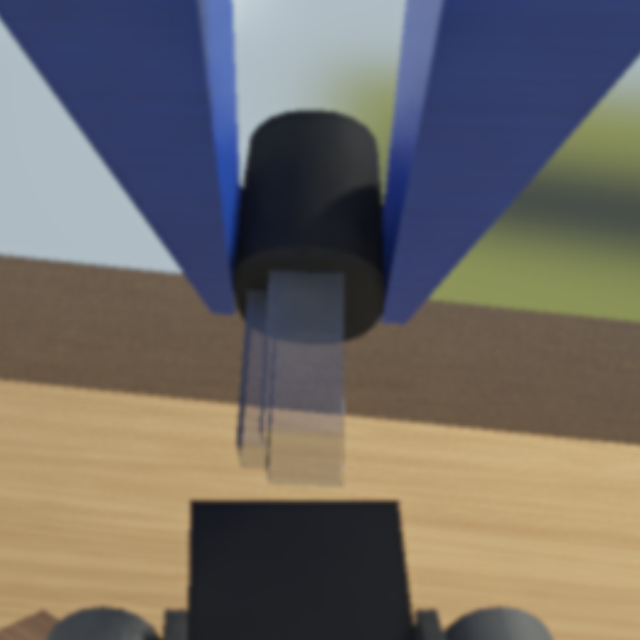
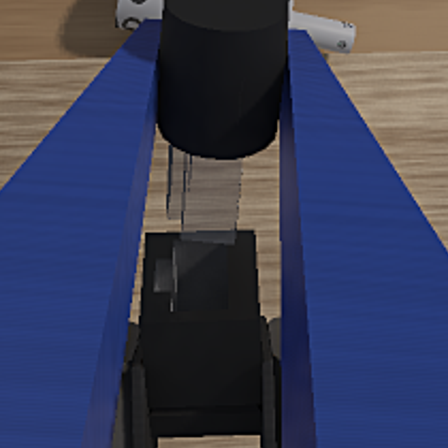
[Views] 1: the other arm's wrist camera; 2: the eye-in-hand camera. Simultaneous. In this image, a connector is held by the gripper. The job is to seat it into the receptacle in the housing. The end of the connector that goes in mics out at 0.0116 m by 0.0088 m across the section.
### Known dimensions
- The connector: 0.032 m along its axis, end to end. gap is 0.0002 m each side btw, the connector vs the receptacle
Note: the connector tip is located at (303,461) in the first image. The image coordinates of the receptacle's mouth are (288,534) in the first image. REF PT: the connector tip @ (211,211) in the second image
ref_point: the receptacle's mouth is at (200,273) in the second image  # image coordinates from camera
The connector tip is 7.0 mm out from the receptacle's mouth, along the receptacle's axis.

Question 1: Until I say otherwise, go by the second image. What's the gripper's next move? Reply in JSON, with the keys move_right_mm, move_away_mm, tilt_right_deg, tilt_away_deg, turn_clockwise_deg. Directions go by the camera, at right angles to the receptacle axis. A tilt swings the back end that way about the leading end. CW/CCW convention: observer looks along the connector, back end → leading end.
{"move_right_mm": -1.9, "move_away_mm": -3.8, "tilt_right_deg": -5, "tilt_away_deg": 0, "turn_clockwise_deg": -6}
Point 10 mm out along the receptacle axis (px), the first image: (283,407)
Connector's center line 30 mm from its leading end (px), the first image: (312,176)
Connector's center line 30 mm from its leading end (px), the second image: (226,6)
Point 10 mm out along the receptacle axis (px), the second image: (196,214)
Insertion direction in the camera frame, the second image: [0.02, 0.85, 0.53]
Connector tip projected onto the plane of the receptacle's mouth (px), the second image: (213,251)
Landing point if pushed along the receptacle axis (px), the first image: (308,550)

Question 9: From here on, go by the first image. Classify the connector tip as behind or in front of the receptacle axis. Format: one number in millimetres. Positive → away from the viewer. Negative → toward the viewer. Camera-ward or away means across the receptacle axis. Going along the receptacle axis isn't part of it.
4.0

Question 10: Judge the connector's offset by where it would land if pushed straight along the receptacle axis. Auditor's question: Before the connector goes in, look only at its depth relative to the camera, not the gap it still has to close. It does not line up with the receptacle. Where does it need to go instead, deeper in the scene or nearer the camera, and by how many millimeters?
Nearer the camera, 4.0 mm
